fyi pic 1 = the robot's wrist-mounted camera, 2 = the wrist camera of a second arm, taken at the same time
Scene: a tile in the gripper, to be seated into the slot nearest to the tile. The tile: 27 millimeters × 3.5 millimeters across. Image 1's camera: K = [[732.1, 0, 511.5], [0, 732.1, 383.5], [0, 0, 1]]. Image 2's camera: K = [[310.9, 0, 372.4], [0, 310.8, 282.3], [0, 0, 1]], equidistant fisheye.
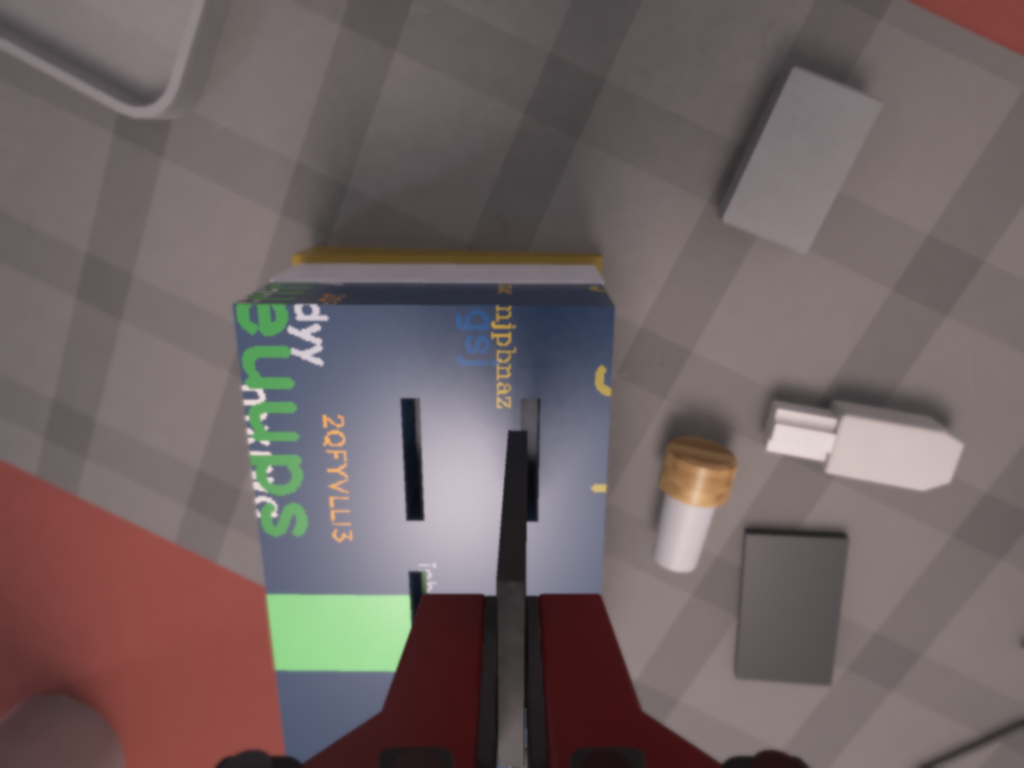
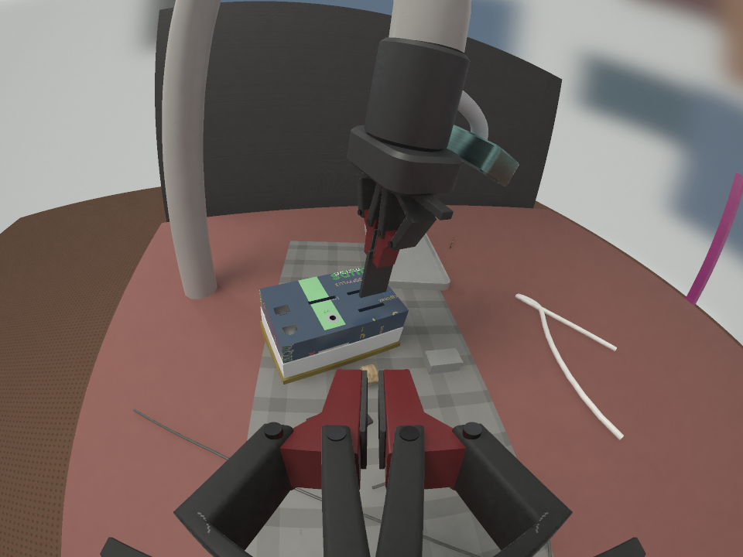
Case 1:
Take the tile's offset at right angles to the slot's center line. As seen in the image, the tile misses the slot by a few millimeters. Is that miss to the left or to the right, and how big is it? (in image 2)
To the left, 1.9 mm
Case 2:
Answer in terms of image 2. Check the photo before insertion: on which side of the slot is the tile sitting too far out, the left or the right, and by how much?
The left, 1.9 mm
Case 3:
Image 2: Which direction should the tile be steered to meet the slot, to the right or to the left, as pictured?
It should be steered to the right.
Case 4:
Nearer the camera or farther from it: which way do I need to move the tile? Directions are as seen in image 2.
Nearer the camera.
